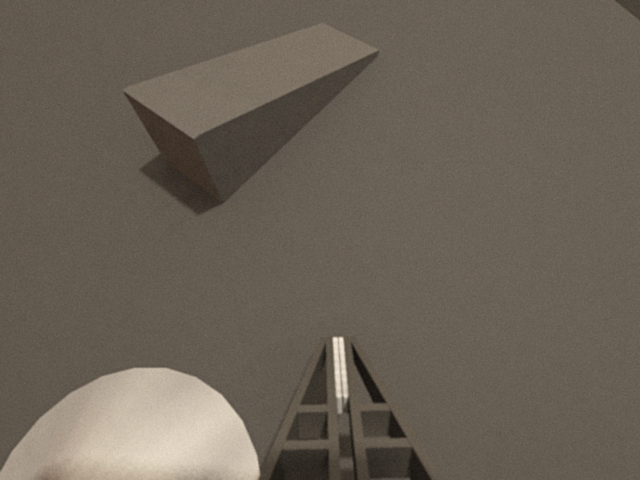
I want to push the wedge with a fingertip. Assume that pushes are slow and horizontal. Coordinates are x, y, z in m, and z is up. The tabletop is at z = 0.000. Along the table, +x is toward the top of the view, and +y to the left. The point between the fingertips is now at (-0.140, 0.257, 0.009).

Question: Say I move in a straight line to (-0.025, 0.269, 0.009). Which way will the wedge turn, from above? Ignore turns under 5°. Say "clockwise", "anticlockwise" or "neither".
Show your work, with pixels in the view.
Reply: The push goes from (338, 344) to (303, 59).
In the view, it goes mostly up.
The center of mass is at (252, 102). Projected to the push's height, it's at (253, 107).
The push's line passes right of the center of mass.
Pushing up, right of the center of mass, turns it counterclockwise.
Answer: anticlockwise

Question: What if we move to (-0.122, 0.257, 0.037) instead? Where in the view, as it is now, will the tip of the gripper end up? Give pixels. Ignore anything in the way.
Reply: (339, 237)
